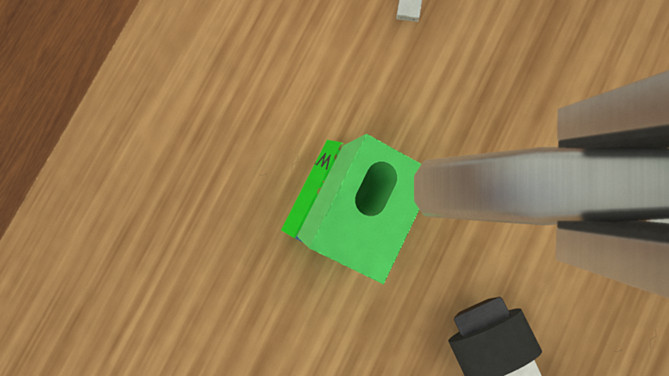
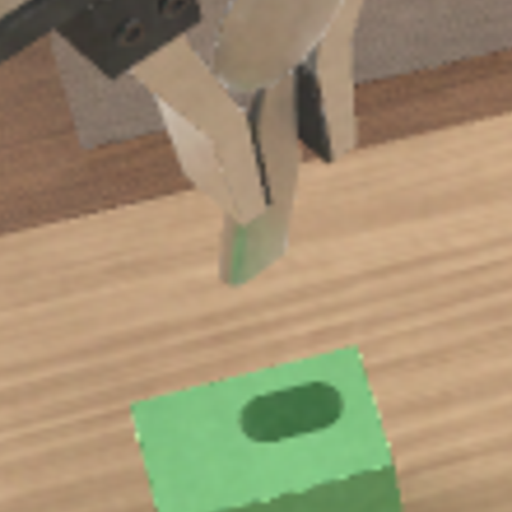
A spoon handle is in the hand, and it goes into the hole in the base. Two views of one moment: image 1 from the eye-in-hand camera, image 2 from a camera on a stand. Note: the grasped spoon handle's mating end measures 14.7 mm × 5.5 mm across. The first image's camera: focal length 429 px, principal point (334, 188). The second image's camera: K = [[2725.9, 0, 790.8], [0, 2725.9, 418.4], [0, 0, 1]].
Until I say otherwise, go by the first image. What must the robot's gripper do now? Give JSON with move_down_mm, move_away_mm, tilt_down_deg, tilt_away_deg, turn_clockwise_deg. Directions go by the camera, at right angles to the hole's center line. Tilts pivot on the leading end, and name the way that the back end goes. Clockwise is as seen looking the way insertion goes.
{"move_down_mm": -0.3, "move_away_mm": 1.9, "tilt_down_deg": 0, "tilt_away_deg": -17, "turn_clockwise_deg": 27}
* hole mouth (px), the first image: (376, 188)
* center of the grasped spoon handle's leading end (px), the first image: (418, 188)
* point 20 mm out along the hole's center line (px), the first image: (394, 188)
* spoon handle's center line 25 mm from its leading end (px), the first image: (494, 186)
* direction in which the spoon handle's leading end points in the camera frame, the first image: [-0.46, 0.01, 0.89]
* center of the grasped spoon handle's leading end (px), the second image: (251, 268)
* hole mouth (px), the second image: (291, 412)
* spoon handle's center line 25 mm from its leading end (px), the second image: (259, 208)
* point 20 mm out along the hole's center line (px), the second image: (278, 353)
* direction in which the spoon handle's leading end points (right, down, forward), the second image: [-0.23, 0.38, 0.90]
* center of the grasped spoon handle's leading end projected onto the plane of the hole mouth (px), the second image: (283, 408)
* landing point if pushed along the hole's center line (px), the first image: (371, 189)
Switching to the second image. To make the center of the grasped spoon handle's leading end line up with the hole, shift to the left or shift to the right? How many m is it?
0.0012 m right
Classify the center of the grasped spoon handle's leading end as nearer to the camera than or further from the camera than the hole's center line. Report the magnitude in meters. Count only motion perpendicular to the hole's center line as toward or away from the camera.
0.0014 m further
